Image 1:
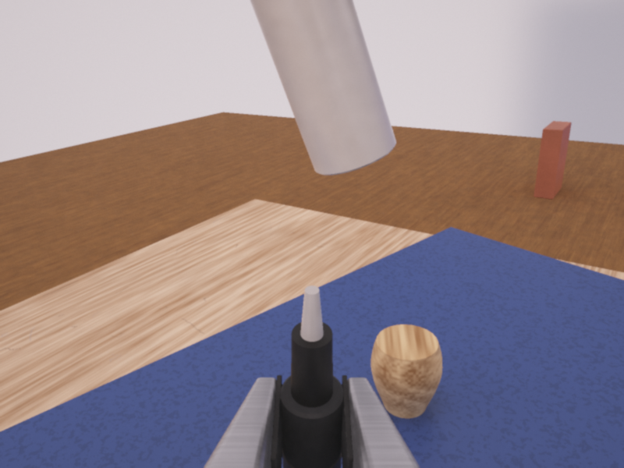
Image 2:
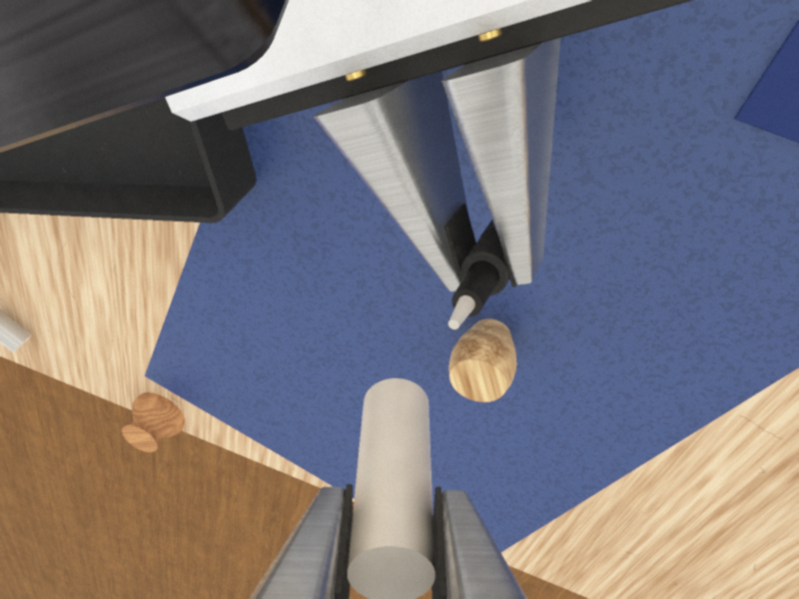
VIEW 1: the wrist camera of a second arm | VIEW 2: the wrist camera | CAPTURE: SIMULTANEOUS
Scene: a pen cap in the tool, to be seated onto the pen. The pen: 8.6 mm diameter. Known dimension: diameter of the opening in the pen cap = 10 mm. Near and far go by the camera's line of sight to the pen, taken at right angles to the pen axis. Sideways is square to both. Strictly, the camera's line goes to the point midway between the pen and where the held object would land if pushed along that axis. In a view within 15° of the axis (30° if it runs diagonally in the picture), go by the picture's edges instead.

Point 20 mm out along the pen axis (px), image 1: [312, 188]
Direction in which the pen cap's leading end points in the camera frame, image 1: [0.35, 0.85, 0.39]
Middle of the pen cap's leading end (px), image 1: [355, 156]
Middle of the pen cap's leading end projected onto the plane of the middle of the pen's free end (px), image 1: [349, 272]
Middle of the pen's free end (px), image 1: [312, 290]
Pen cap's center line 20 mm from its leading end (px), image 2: [394, 473]
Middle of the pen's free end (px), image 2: [453, 324]
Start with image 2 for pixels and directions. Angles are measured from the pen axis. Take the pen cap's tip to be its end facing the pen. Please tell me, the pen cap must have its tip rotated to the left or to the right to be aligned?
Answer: To the right.
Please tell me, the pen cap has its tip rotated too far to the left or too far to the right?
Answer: Too far to the left.
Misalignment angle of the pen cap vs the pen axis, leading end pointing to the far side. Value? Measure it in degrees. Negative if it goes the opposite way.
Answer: 9
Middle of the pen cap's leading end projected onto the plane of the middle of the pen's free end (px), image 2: [432, 345]
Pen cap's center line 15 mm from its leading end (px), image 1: [324, 65]
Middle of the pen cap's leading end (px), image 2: [396, 403]
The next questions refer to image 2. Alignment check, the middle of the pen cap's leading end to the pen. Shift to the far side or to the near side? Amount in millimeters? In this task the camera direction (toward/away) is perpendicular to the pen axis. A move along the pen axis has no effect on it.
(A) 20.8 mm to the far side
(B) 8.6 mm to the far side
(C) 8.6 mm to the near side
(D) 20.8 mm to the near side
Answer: C
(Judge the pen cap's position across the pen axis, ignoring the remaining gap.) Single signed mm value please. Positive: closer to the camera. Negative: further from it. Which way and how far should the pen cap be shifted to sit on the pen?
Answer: 8.6
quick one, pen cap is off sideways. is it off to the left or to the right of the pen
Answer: to the left
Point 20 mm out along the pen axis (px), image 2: [423, 373]
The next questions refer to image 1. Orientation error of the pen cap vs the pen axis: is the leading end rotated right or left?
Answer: Right
